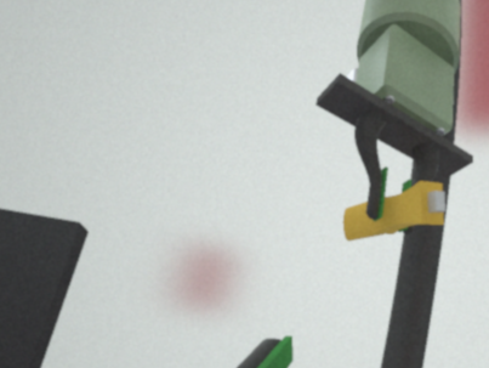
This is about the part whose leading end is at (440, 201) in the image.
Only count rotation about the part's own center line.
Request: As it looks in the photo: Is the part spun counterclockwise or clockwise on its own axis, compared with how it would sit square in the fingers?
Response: Counterclockwise

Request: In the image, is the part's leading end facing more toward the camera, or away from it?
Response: Toward
